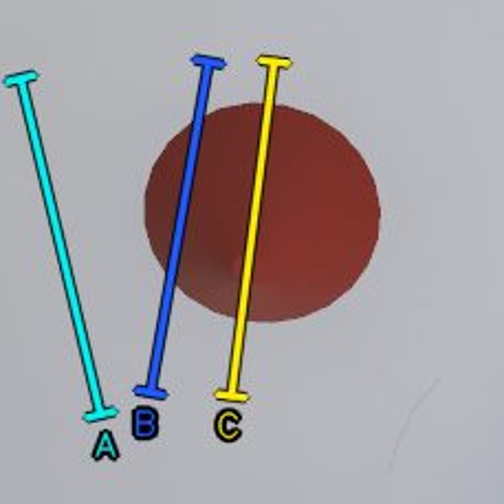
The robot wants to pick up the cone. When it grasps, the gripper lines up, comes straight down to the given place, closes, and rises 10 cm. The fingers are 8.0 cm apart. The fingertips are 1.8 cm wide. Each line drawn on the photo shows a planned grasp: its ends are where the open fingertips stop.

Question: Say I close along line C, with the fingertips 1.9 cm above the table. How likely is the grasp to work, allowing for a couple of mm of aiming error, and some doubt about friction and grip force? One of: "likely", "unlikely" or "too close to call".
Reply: unlikely
